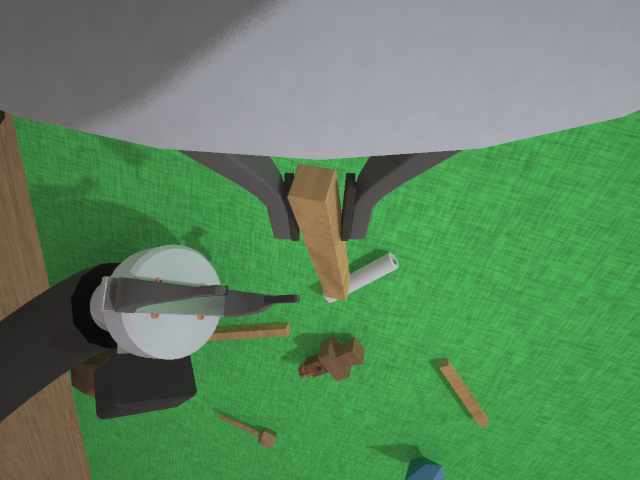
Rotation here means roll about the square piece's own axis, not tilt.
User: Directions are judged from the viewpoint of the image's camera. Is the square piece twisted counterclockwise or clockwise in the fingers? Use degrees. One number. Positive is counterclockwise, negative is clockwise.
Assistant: -15
